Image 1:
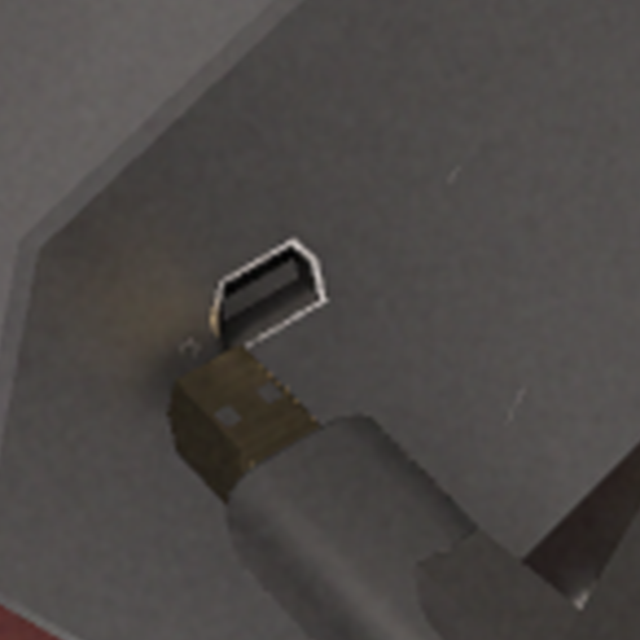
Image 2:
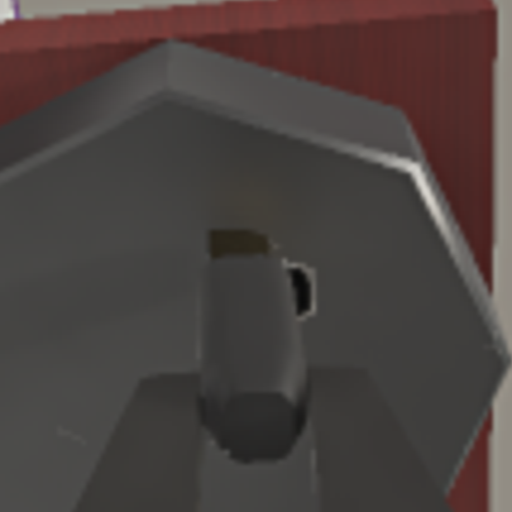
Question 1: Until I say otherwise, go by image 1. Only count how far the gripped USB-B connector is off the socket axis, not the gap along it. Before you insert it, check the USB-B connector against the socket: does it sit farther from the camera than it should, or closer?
Farther
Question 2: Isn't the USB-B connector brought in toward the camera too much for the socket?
No
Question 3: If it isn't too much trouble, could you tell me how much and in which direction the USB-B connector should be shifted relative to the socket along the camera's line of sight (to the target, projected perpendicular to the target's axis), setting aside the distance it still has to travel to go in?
2.7 mm toward the camera
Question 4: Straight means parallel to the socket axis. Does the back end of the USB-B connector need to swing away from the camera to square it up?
Yes
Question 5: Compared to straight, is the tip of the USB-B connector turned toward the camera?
No
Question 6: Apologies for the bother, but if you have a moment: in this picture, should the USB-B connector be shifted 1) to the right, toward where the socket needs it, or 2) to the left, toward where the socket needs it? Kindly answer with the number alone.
1
